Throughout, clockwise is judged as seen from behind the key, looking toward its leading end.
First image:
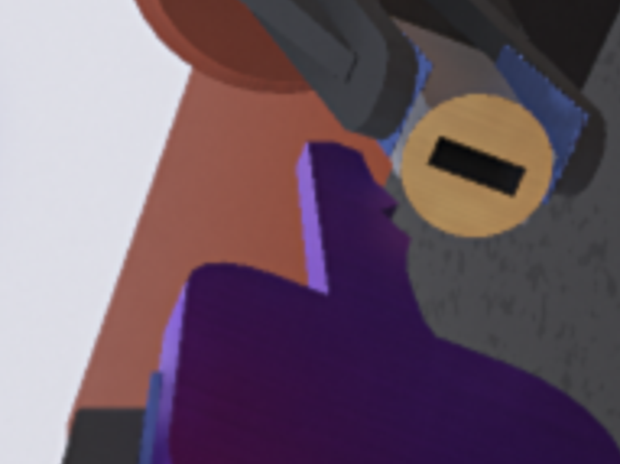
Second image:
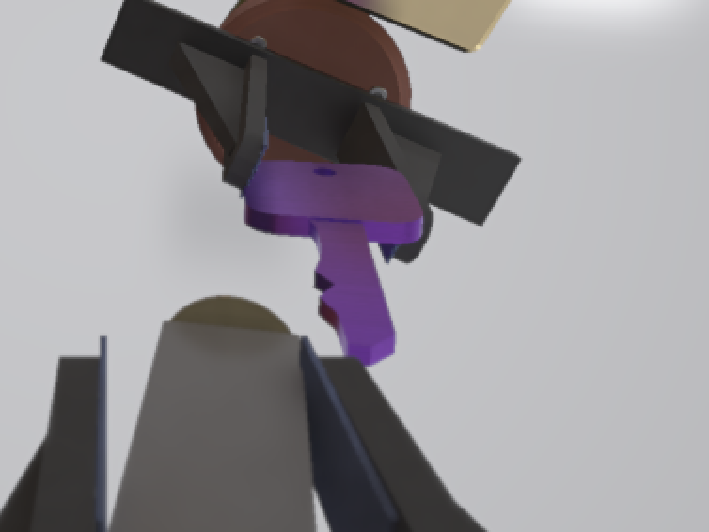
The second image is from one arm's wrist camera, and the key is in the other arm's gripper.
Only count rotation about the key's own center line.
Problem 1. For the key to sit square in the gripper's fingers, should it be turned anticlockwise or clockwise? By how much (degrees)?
anticlockwise, 22°
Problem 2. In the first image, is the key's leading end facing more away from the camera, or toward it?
away
